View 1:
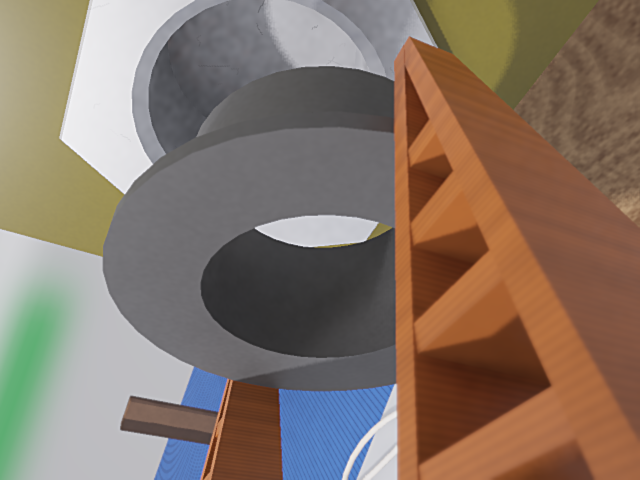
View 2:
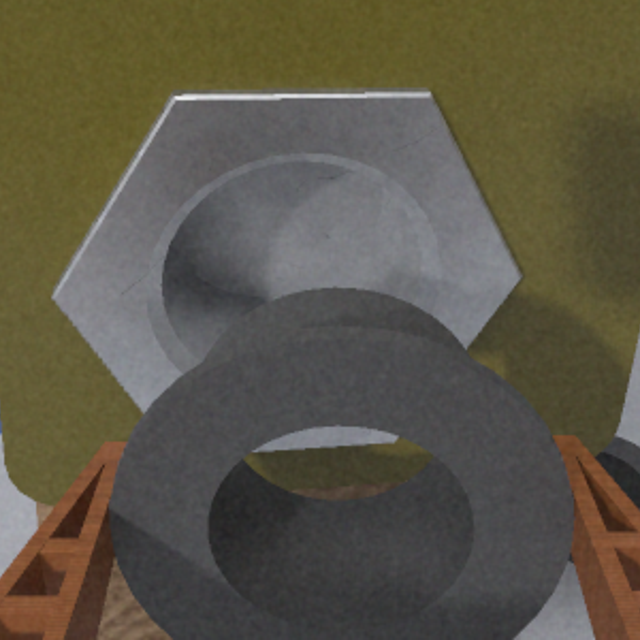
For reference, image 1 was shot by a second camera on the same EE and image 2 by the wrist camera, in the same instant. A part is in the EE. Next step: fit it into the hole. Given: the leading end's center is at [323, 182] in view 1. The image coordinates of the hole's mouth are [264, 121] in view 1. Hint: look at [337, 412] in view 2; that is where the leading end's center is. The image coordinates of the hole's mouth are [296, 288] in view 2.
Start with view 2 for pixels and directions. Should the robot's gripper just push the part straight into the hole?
Not yet. Tilt the part's rear end 9° to the right and 3° away from the viewer, pivoting on its leading end. Move the part 0.9 mm to the left and 7.5 mm toward the viewer. Then push it straight in.
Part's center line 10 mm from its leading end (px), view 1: [323, 240]
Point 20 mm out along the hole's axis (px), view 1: [265, 200]
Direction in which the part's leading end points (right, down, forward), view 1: [0.00, -0.76, 0.65]
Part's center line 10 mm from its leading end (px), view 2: [338, 473]
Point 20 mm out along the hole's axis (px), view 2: [322, 386]
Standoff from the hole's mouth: 16.0 mm
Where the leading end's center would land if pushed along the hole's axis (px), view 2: [315, 332]
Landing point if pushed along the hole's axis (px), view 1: [314, 122]
